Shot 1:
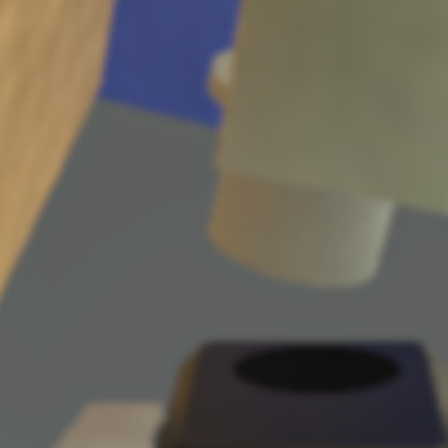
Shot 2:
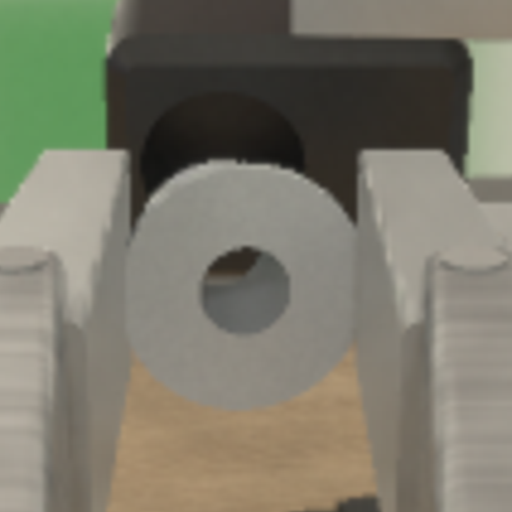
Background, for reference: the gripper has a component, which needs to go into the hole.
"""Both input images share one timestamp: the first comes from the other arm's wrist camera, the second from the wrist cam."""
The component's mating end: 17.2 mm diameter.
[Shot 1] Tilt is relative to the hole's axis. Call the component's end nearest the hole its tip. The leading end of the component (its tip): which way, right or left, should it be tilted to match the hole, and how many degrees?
Right, 14°
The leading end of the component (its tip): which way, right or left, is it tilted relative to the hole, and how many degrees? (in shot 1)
Left, 14°
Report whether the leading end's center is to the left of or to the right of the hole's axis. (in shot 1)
left
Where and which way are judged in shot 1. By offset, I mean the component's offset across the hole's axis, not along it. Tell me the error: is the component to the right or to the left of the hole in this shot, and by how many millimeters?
To the left, 2.5 millimeters
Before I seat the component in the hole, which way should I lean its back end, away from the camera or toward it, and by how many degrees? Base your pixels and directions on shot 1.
Away from the camera, by 9 degrees.
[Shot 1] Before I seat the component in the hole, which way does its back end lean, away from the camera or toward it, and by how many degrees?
Toward the camera, by 9 degrees.
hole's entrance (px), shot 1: (317, 368)
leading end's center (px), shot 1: (292, 248)
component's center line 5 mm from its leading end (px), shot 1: (304, 201)
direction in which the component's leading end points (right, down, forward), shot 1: [-0.24, 0.82, 0.52]
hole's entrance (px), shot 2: (222, 167)
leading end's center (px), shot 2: (220, 244)
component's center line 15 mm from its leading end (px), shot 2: (243, 287)
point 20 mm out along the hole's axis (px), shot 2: (220, 260)
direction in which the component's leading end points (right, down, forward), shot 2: [-0.15, -0.29, 0.94]
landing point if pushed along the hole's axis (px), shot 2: (221, 187)
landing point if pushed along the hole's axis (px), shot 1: (293, 367)
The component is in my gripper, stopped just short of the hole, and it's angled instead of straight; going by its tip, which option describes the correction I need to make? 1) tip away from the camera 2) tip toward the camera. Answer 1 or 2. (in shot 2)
2
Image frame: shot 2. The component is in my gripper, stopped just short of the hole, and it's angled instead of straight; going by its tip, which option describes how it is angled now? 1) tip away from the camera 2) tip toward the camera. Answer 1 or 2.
1
